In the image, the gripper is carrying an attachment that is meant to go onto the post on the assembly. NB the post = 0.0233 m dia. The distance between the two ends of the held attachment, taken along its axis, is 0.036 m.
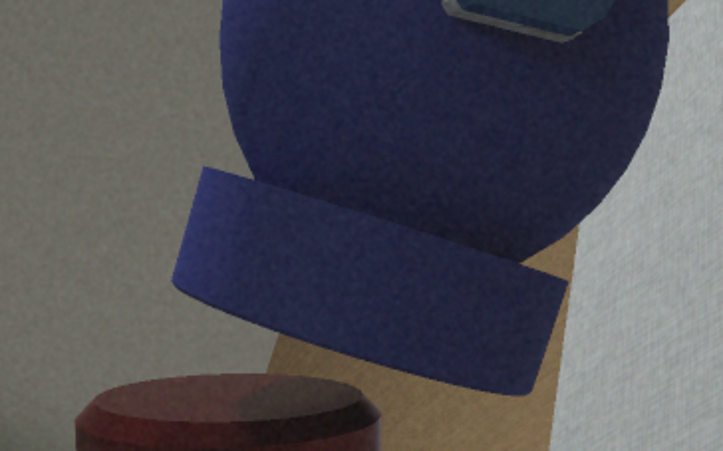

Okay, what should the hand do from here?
Swing the attachment's back end 17° to the left, pivoting on its leading end. Move the attachment 9 mm to the left. Then slide it straight on.
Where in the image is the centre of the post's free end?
[230, 394]
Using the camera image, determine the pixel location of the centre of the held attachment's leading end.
[352, 337]
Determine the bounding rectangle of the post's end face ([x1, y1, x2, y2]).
[94, 373, 361, 421]
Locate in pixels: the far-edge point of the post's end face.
[236, 373]
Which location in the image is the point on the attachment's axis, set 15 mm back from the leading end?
[411, 145]
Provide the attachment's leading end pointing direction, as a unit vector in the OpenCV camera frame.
[-0.30, 0.94, 0.15]
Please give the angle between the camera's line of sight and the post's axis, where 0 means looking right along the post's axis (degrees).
80
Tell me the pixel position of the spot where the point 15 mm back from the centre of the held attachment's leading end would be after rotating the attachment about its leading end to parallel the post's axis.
[351, 135]
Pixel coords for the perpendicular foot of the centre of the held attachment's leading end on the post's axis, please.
[228, 338]
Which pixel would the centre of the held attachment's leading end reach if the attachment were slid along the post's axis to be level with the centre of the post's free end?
[352, 392]
